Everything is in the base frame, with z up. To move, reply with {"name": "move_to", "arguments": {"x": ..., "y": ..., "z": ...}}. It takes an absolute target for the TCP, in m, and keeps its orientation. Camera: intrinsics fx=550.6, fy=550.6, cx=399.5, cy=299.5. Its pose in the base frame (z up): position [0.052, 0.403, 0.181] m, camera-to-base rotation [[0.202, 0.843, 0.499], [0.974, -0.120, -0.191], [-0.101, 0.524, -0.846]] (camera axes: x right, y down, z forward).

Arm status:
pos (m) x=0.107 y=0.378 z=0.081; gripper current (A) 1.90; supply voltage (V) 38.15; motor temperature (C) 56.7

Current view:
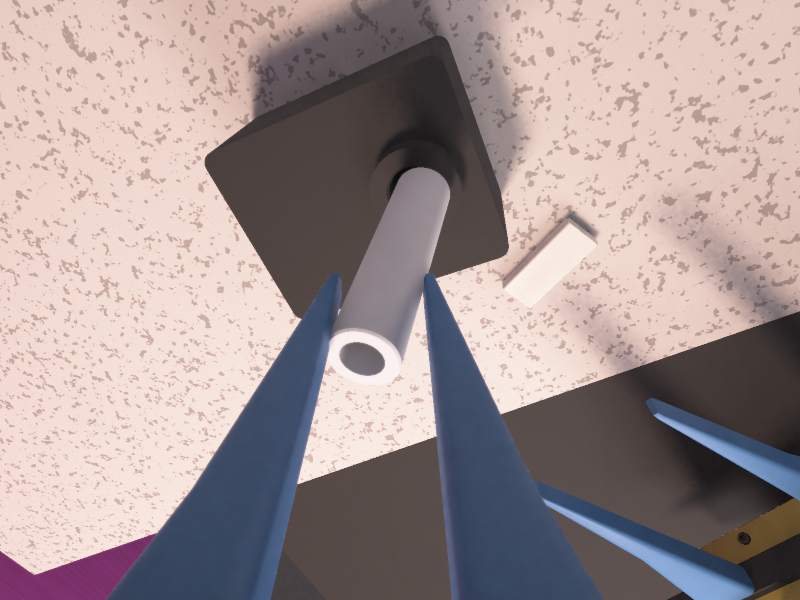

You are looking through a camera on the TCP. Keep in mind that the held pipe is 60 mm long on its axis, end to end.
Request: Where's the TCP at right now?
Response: x=0.107 y=0.378 z=0.081

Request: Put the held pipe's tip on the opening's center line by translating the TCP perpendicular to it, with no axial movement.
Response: {"name": "move_to", "arguments": {"x": 0.109, "y": 0.375, "z": 0.081}}
